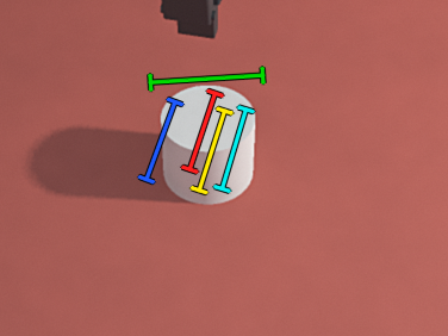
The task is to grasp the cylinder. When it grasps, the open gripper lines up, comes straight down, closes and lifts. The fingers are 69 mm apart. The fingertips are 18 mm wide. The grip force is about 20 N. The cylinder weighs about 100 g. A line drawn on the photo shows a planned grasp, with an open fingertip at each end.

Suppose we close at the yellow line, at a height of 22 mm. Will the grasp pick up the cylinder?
Yes
